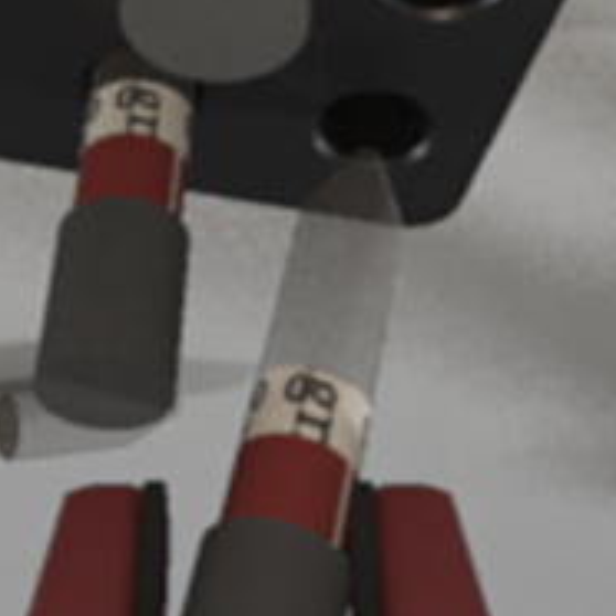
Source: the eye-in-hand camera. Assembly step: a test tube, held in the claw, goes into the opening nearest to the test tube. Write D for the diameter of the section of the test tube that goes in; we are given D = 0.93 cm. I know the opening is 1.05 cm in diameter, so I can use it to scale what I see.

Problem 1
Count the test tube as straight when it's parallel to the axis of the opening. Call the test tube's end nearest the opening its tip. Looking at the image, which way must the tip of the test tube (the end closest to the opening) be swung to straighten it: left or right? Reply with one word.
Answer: left

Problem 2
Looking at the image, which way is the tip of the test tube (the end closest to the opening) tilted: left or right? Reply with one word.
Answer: right

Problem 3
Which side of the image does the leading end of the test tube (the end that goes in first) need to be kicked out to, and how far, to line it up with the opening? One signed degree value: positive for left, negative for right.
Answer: 10°

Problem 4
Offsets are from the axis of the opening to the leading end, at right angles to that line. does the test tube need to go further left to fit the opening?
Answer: no

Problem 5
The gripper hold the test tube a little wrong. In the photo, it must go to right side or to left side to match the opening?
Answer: Right side

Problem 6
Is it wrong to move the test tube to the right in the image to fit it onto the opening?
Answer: No

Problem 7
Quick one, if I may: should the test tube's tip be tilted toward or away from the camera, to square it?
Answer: Toward

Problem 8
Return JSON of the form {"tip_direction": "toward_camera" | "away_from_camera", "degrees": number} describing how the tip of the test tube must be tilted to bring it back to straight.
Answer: {"tip_direction": "toward_camera", "degrees": 6}

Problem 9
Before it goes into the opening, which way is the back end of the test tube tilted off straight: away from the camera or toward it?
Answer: The back end is tilted 6° toward the camera.
